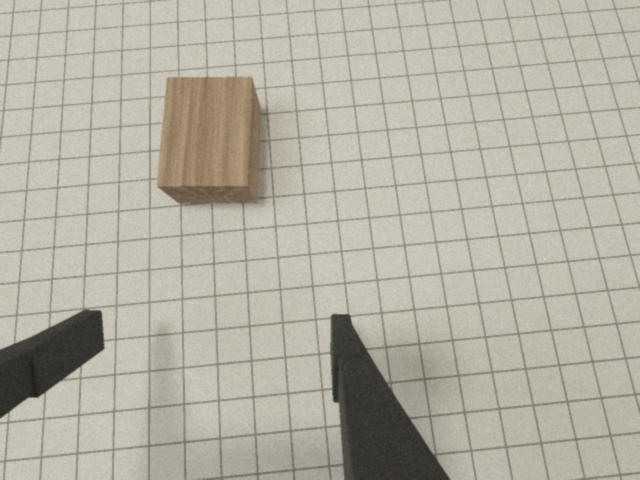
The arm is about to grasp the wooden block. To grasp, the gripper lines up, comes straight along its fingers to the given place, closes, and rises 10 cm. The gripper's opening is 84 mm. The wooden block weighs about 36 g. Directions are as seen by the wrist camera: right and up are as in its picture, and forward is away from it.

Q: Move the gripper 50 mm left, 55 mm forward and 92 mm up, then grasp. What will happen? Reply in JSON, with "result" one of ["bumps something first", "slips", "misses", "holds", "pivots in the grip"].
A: {"result": "bumps something first"}

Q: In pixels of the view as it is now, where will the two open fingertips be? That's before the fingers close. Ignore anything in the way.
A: (73, 129) and (232, 131)

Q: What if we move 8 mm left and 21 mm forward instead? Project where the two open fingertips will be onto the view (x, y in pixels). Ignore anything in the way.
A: (114, 317) and (309, 320)

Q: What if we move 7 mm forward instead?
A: (115, 325) and (329, 328)

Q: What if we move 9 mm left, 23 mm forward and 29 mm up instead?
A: (116, 250) and (307, 253)
